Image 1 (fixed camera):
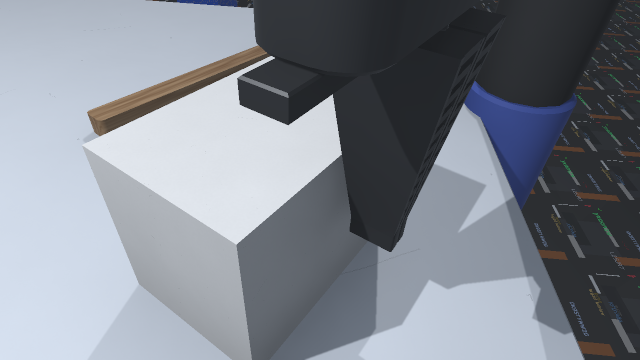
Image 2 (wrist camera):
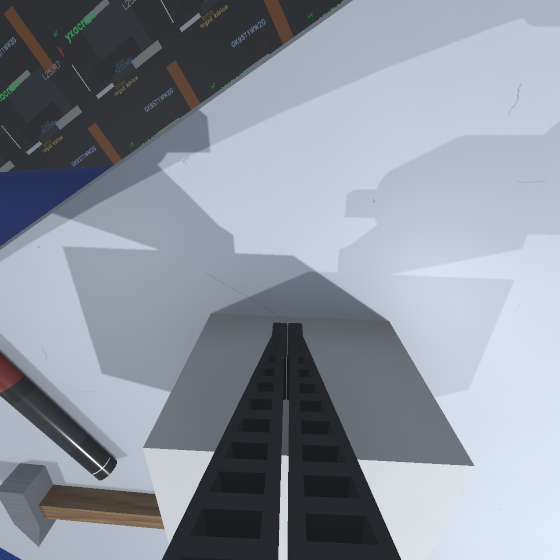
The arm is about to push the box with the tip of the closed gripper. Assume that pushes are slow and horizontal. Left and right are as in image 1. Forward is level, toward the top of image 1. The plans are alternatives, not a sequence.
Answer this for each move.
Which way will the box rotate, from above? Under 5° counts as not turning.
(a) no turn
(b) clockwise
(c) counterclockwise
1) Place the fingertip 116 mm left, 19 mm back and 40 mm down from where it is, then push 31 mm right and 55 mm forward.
b
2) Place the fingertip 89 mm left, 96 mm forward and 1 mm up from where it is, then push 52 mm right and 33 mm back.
b
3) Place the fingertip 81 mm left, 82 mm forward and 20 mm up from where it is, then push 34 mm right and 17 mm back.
b
